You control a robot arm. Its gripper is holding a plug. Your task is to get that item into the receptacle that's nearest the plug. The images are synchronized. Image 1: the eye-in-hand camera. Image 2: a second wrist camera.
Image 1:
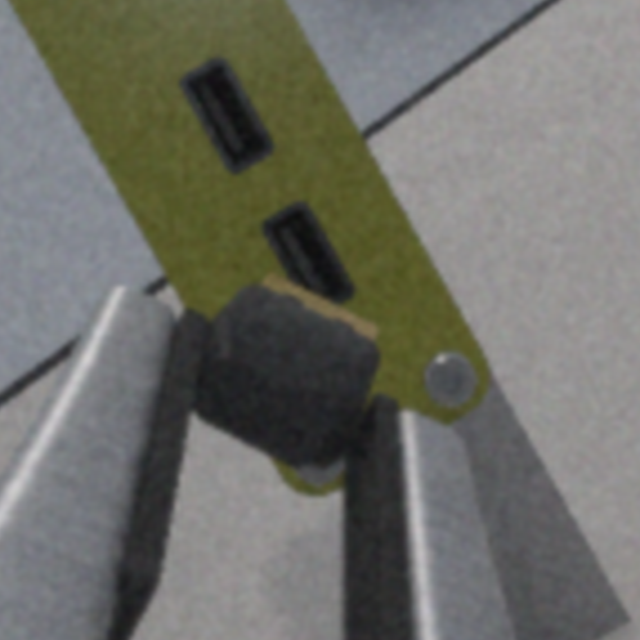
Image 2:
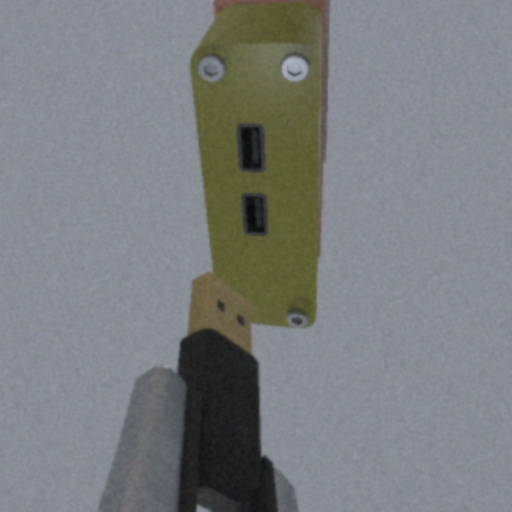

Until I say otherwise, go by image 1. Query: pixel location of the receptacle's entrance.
(308,258)
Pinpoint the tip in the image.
(315,320)
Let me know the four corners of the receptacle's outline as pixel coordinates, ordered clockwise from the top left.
(268,226), (301,207), (348,290), (315,310)
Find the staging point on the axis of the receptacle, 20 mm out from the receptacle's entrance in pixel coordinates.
(320,297)
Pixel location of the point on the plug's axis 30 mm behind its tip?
(269,398)
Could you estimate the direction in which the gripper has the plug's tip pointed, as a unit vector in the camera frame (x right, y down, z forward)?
[0.10, 0.05, 0.99]
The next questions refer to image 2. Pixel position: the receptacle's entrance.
(251,148)
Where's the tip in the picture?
(222,290)
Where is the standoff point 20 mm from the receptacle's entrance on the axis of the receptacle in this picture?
(239,194)
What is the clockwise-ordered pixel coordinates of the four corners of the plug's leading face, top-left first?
(191,279), (209,269), (251,301), (233,310)
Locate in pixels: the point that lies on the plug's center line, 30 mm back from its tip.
(215,467)
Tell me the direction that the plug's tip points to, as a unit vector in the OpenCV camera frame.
[0.07, -0.61, 0.79]
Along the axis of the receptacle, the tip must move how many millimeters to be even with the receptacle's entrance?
44 mm
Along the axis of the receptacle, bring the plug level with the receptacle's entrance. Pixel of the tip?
(252,163)
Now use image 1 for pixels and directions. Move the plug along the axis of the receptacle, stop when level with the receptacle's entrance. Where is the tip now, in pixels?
(289,229)
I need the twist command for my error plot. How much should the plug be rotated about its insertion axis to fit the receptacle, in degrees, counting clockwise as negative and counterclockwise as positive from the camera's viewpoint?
-36°
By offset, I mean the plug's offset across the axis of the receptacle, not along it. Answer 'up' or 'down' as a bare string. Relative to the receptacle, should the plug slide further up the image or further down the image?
down
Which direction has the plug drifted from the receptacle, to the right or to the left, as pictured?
It has drifted to the left.
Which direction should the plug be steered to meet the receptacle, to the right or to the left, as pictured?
It should be steered to the right.
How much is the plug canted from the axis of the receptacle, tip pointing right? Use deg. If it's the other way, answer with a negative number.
+11
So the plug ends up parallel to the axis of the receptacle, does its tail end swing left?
no
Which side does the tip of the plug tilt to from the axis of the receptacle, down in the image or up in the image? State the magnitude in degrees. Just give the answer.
down, 3°
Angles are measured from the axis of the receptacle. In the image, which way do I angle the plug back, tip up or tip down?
Tip up
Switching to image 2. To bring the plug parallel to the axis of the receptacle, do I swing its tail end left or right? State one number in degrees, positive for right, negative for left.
-10
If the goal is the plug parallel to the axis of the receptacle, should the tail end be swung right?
no
